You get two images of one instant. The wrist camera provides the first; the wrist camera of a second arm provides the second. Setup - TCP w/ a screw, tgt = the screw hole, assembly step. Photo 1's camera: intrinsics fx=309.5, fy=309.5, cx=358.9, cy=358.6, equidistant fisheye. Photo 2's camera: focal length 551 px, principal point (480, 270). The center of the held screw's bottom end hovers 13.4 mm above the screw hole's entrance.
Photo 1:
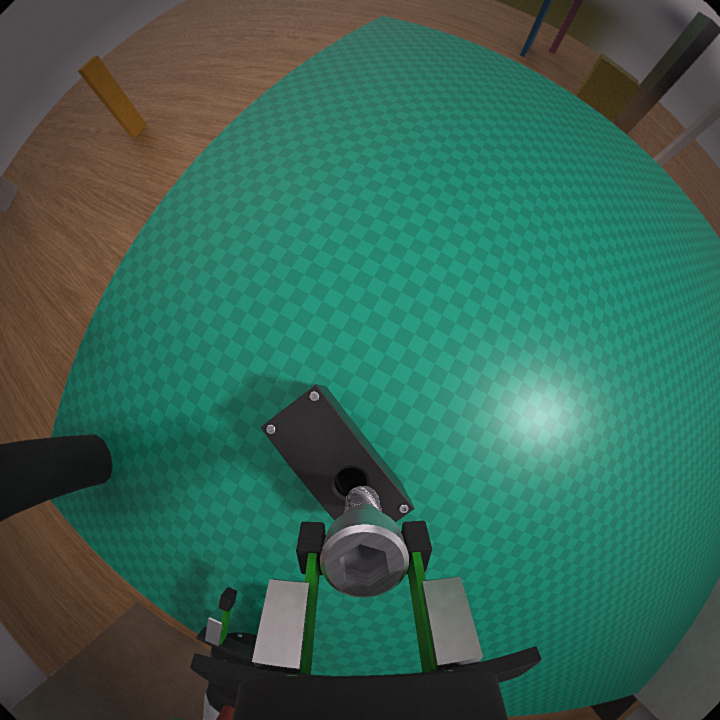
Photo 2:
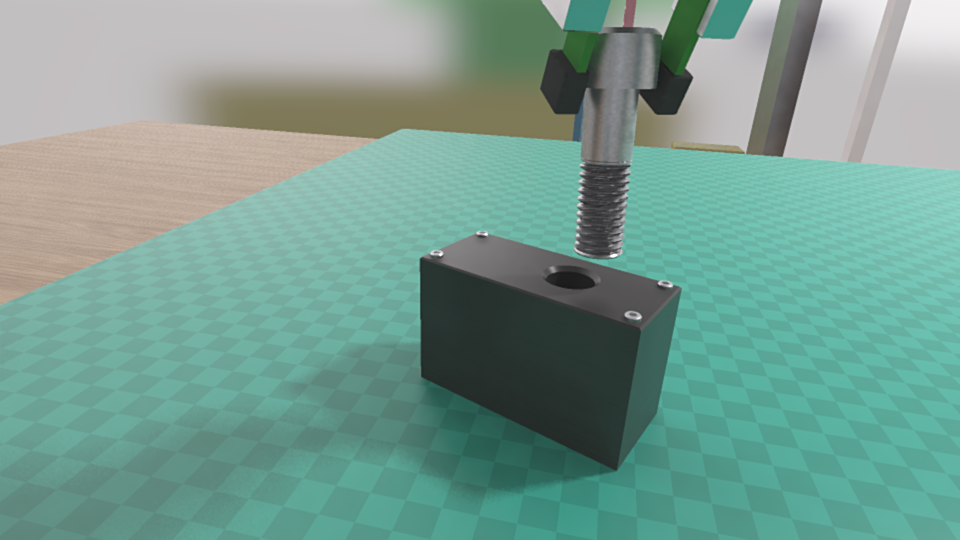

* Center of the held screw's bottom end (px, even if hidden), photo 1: (362, 500)
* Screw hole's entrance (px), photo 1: (350, 483)
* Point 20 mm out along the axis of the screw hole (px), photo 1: (350, 493)
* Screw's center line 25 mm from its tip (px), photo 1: (362, 514)
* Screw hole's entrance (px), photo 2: (570, 276)
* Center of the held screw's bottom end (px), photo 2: (597, 252)
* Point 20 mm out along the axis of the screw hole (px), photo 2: (575, 232)
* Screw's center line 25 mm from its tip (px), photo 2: (603, 191)
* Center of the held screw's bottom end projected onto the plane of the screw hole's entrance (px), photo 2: (593, 282)
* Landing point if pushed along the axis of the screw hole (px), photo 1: (362, 493)
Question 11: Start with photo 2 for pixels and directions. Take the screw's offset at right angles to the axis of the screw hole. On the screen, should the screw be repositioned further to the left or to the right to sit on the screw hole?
It should be repositioned further to the left.
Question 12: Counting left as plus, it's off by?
-9.7 mm
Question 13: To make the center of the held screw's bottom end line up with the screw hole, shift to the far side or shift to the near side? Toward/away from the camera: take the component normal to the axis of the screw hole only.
Far side
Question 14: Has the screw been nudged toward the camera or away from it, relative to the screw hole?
Toward it
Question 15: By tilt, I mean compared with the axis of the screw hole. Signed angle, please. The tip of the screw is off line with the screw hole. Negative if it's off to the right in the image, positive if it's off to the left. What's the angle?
-2°
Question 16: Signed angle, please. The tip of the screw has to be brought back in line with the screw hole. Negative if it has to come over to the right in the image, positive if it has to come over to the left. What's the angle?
2°
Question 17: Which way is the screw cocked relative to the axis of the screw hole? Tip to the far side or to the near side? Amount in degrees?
Near side, 3 degrees
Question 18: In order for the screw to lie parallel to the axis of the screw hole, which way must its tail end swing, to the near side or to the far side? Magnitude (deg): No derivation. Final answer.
Near side, 3 degrees
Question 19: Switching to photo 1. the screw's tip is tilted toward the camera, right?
no
